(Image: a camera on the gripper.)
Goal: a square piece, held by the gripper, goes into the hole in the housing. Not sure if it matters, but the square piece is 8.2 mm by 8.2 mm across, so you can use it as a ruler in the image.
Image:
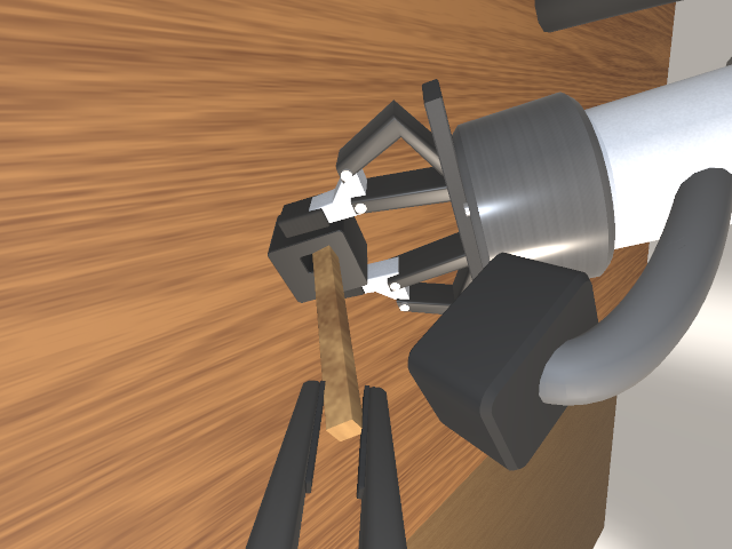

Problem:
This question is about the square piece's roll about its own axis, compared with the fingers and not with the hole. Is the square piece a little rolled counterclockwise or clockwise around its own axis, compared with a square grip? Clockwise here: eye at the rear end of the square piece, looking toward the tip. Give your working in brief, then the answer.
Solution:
Across its tip, its midline runs from (317,260) to (334,251)
Square in the fingers, that would run from (315,256) to (335,255)
So it's rolled about 32° counterclockwise
=> counterclockwise

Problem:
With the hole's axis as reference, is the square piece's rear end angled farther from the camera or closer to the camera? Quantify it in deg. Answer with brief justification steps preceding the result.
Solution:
If it were straight, the square piece would be seen about 39° from end-on
It's seen about 38° from end-on
Its rear end leans 39 - 38 = 1° closer to the camera, so its tip points farther from the camera
=> closer, 1 degree

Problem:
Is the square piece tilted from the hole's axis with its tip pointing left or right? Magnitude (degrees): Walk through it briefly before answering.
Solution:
Tip at (325,256)
50 mm back along its center line: (336,350)
If it were straight, that would be at (316,352)
The difference has a component of 20.0 px right
At about 3.09 px/mm, that's 20.0 / 3.09 = 6.5 mm
Its rear end leans asin(6.5 / 50) = 7° that way, so its tip points left
=> left, 7 degrees

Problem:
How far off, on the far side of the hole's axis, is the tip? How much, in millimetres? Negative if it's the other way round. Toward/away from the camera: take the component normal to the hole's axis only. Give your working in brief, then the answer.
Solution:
Tip at (325,256), hole at (314,262)
Gap along the axis ≈ 4.6 mm
Pushed straight in, it lands at (326,249)
Its miss has a component of 15.0 px closer to the camera
Scale that way ≈ 1.82 px/mm
Offset = 15.0 / 1.82 = 8.2 mm
=> -8.2

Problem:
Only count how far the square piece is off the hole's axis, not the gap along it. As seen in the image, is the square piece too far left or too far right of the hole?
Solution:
Too far right

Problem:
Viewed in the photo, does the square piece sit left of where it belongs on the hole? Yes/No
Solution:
No
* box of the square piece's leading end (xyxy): [312, 245, 339, 266]
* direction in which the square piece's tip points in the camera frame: [-0.12, -0.64, 0.76]
